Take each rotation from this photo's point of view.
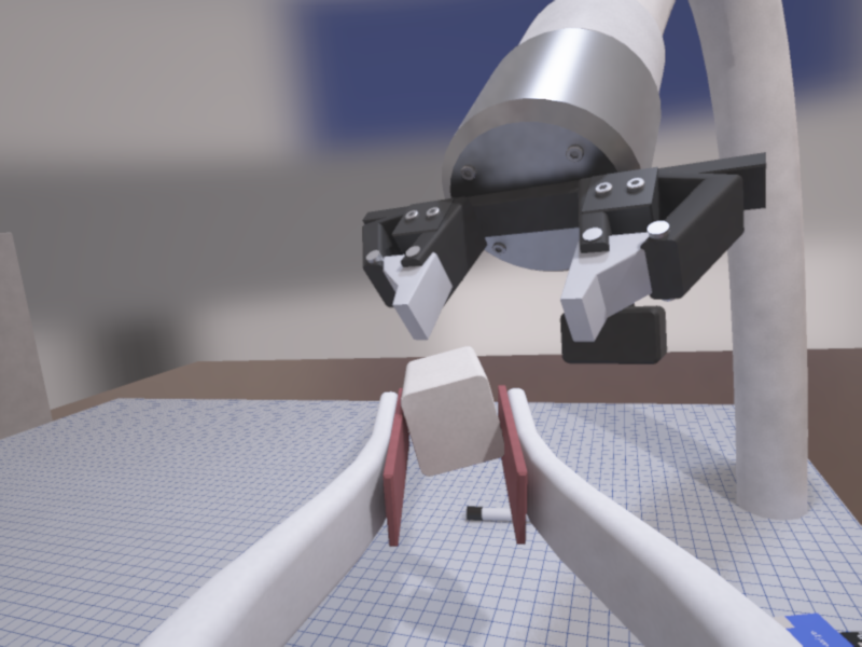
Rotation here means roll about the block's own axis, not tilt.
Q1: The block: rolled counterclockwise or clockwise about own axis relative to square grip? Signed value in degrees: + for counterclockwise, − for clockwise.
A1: +13
